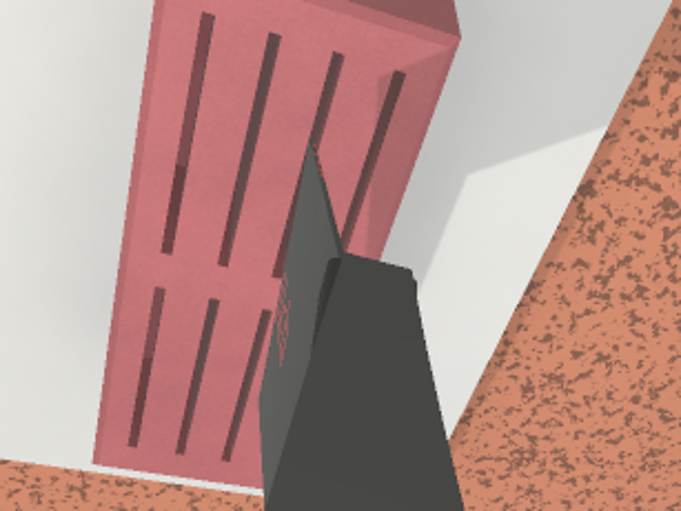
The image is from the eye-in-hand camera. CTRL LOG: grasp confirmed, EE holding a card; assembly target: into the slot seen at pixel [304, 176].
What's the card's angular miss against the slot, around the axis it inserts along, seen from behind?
1.9 degrees counterclockwise

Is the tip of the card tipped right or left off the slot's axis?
left

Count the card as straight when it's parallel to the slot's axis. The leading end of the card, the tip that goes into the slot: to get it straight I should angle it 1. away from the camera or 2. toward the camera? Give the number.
2

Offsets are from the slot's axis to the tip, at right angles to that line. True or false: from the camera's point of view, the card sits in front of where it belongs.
False

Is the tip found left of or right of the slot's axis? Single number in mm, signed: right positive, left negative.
-3

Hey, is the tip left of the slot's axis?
yes
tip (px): x=284, y=278
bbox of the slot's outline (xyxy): [271, 51, 345, 279]
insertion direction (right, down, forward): [-0.11, -0.75, 0.65]
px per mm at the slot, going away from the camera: 4.2
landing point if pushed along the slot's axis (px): x=287, y=194
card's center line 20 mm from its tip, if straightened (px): x=281, y=350
